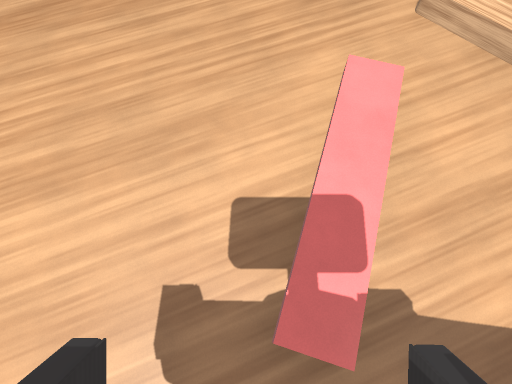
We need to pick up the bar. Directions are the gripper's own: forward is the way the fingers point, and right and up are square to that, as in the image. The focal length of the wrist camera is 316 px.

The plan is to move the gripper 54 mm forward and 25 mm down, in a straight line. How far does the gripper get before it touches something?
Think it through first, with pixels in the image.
Path of the gripper's tip: (256, 368) to (256, 353)
Height above the table: 87 mm to 27 mm
Nothing is in the way.
Answer: All the way
